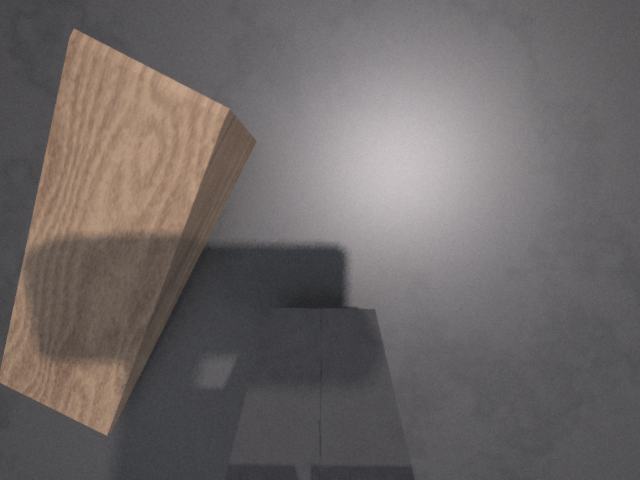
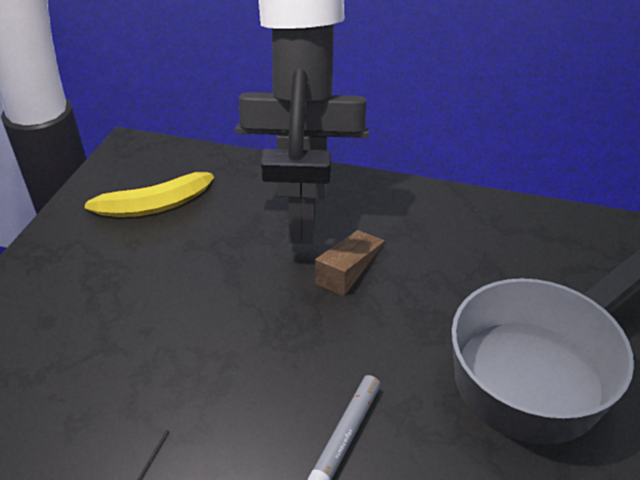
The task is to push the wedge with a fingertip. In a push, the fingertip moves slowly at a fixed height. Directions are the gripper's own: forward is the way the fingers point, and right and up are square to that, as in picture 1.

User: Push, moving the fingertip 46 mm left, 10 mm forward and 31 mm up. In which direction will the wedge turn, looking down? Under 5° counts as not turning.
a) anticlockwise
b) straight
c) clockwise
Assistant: a

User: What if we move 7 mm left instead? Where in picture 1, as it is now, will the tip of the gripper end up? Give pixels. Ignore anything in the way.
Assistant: [292, 329]

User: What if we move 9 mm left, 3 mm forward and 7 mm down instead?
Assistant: [285, 345]
